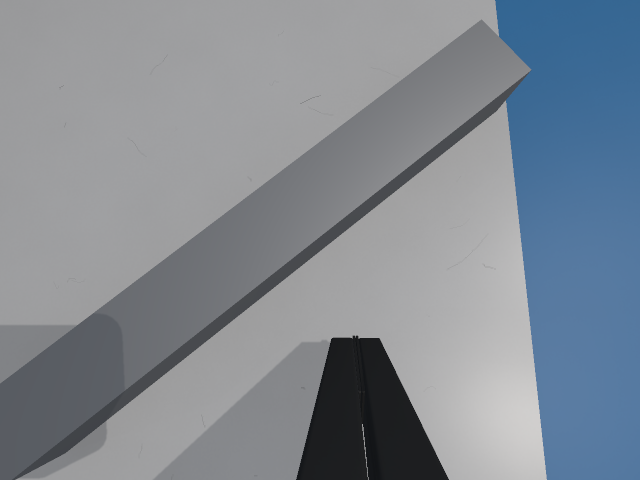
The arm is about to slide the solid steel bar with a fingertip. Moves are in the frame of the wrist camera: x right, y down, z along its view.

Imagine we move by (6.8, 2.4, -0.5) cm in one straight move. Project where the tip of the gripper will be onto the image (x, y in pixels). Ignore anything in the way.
(587, 435)

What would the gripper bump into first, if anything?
Nothing

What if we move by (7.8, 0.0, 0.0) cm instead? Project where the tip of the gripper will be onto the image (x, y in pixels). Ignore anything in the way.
(611, 350)

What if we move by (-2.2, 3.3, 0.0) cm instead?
(282, 458)
